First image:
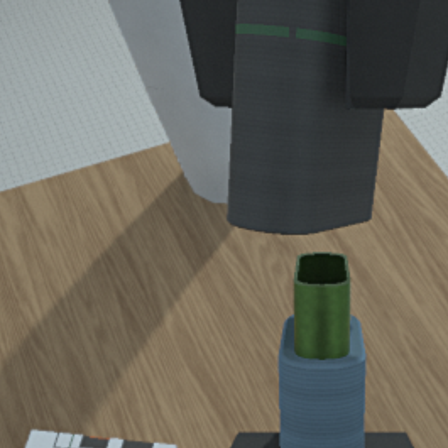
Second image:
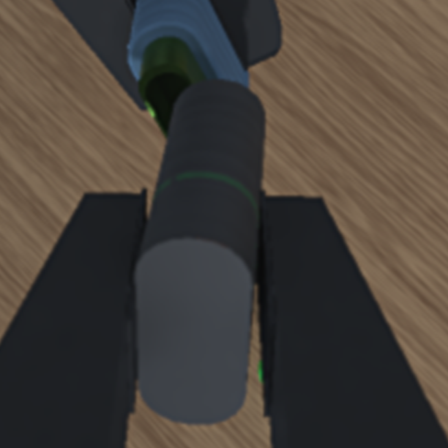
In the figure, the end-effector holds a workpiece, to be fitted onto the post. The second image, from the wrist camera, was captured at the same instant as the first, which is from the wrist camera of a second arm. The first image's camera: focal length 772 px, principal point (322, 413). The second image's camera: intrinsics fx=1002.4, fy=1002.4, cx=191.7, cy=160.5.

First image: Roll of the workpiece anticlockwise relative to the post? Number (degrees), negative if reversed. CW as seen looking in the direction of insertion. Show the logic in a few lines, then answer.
Across its leading end, its midline runs from (265, 213) to (343, 228)
Matched to the post, that would run from (258, 216) to (348, 225)
So it's rolled about 28° clockwise
=> -28
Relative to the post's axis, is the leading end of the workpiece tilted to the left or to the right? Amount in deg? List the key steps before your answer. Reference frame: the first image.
Leading end at (303, 220)
20 mm back along its center line: (317, 63)
If it were straight, that would be at (302, 62)
The difference has a component of 14.9 px to the right
At about 7.76 px/mm, that's 14.9 / 7.76 = 1.9 mm
Its rear end leans asin(1.9 / 20) = 5° that way, so its leading end points to the left
=> left, 5 degrees
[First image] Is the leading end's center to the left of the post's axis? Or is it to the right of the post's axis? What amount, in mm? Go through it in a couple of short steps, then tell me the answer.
Leading end at (303, 220), post at (322, 267)
Gap along the axis ≈ 5.8 mm
Pushed straight on, it lands at (303, 262)
Its miss has a component of 18.1 px to the left
Scale that way ≈ 7.17 px/mm
Offset = 18.1 / 7.17 = 2.5 mm
=> left, 2.5 mm
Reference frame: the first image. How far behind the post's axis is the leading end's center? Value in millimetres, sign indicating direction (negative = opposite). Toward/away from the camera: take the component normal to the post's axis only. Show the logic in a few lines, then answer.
The first image: leading end at (303, 220), post at (322, 267)
The second image: leading end at (218, 166), post at (190, 131)
Let g be the gap along the axis, d the offset away from the first image's camera, and s the offset to the right in the first image
s ≈ -2.5 mm
In the first image it looks 6.4 mm out along the axis: 0.98 g + 0.21 d = 6.4
In the second image it looks 4.6 mm out along the axis: 0.49 g + 0.76 d + 0.44 s = 4.6
Solving: g = 5.7 mm, d = 3.8 mm
=> 3.8
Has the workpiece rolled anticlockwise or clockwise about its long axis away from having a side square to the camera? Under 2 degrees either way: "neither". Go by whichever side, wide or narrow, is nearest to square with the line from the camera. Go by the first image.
clockwise
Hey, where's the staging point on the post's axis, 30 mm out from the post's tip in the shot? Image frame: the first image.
(322, 23)
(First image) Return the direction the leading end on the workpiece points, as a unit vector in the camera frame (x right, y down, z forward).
[-0.10, 0.92, 0.38]
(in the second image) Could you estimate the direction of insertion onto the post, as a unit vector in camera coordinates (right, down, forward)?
[0.02, -0.51, 0.86]
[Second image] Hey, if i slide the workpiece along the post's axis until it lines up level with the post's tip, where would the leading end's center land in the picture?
(218, 145)
